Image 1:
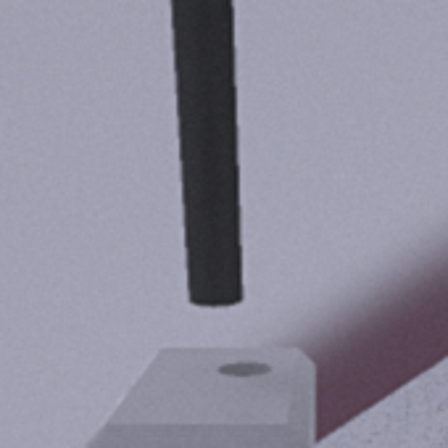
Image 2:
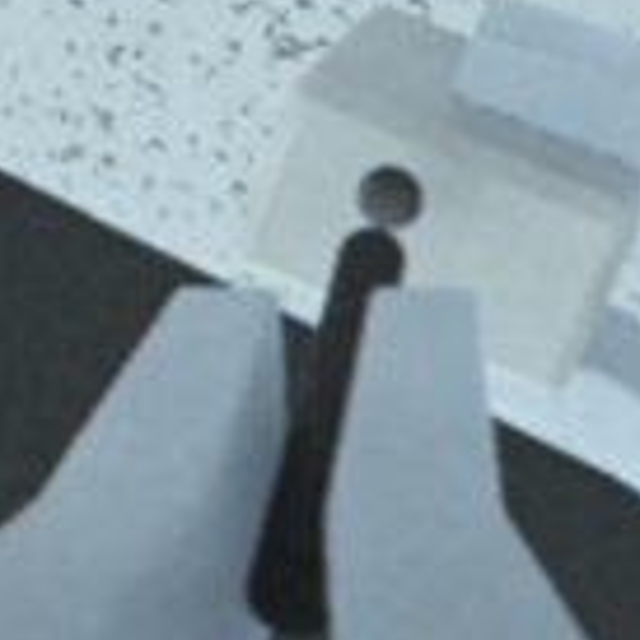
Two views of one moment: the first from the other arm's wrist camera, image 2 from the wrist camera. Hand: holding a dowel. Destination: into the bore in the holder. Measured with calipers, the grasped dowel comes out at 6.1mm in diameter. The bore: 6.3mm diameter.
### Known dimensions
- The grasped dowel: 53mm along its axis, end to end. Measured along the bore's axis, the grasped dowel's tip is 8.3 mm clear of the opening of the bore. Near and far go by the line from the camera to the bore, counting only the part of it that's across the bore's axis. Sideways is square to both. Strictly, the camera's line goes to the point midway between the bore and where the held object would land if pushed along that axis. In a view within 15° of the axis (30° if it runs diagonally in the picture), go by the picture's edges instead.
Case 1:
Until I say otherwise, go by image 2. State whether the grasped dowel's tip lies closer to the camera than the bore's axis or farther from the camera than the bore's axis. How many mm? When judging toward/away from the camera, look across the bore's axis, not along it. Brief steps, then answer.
Image 2: tip at (371, 258), bore at (390, 198)
Image 1: tip at (216, 299), bore at (245, 369)
Let g be the gap along the axis, d the offset away from image 2's camera, and s the offset to the right in image 2
s ≈ 1.5 mm
In image 2 it looks 5.4 mm out along the axis: 0.36 g + 0.93 d - 0.01 s = 5.4
In image 1 it looks 7.8 mm out along the axis: 0.97 g + 0.06 d - 0.25 s = 7.8
Solving: g = 8.3 mm, d = 2.6 mm
=> farther, 2.6 mm

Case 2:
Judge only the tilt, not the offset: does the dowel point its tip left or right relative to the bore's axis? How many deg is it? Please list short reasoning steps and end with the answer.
Tip at (371, 258)
50 mm back along its center line: (302, 566)
If it were straight, that would be at (205, 537)
The difference has a component of 97.2 px right
At about 16.62 px/mm, that's 97.2 / 16.62 = 5.8 mm
Its tail end leans asin(5.8 / 50) = 7° that way, so its tip points left
=> left, 7°
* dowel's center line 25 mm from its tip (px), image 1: (204, 54)
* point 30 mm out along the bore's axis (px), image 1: (236, 89)
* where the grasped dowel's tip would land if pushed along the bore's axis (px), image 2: (389, 229)
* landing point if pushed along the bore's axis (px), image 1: (219, 371)
